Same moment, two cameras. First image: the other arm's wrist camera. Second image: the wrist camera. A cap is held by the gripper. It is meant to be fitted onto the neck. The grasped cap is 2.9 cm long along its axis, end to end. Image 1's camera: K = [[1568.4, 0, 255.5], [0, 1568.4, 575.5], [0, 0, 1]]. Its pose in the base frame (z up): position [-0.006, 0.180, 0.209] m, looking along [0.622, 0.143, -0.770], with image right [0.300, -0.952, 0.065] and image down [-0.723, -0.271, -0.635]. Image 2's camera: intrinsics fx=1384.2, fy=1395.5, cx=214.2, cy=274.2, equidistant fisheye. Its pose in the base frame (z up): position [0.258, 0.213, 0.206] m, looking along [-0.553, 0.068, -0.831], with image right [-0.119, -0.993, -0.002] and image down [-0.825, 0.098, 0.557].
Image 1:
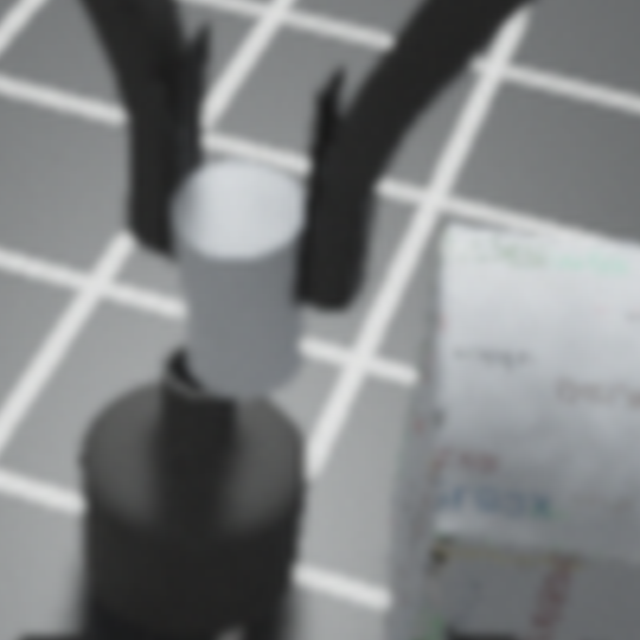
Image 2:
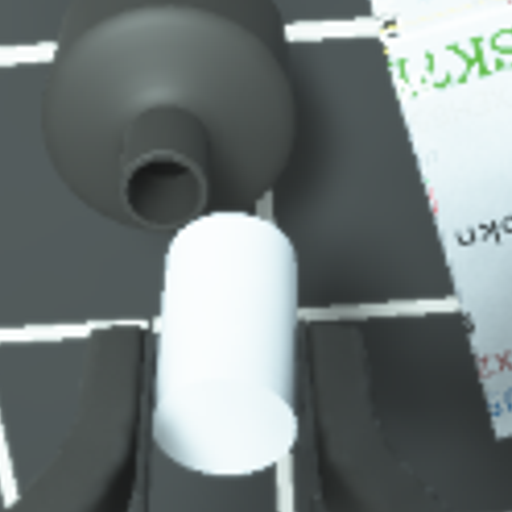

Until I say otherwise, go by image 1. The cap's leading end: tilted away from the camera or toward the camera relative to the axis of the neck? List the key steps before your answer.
If it were straight, the cap would be seen about 48° from end-on
It's seen about 41° from end-on
Its rear end leans 48 - 41 = 7° toward the camera, so its leading end points away from the camera
Final answer: Away

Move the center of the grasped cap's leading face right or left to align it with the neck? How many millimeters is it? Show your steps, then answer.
Leading end at (246, 354), neck at (199, 367)
Gap along the axis ≈ 10.2 mm
Pushed straight on, it lands at (242, 405)
Its miss has a component of 44.8 px right
Scale that way ≈ 6.6 px/mm
Offset = 44.8 / 6.6 = 6.8 mm
Final answer: Left, 6.8 mm

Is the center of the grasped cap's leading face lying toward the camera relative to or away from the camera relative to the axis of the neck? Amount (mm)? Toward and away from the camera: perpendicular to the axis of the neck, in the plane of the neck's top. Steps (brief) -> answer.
Image 1: leading end at (246, 354), neck at (199, 367)
Image 2: leading end at (231, 261), neck at (163, 192)
Let g be the gap along the axis, d the offset away from image 1's camera, and s the offset to the right in image 1
s ≈ 6.8 mm
In image 1 it looks 2.2 mm out along the axis: 0.73 g + 0.68 d - 0.01 s = 2.2
In image 2 it looks 8.4 mm out along the axis: 0.51 g - 0.77 d - 0.39 s = 8.4
Solving: g = 10.2 mm, d = -7.6 mm
Final answer: Toward, 7.6 mm

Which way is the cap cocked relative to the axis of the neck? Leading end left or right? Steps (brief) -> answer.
Leading end at (246, 354)
20 mm back along its center line: (240, 256)
If it were straight, that would be at (255, 244)
The difference has a component of 13.9 px left
At about 7.42 px/mm, that's 13.9 / 7.42 = 1.9 mm
Its rear end leans asin(1.9 / 20) = 5° that way, so its leading end points right
Final answer: Right
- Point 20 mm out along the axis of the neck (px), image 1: (205, 264)
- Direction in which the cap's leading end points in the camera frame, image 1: [0.03, 0.54, 0.84]
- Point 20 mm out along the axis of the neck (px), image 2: (158, 275)
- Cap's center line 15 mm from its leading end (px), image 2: (227, 343)
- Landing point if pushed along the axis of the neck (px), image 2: (231, 220)

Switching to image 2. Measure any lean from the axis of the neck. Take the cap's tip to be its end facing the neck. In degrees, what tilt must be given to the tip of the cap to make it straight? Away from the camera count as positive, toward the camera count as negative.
+9°

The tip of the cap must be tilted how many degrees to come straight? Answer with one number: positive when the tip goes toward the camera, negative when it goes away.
-9°
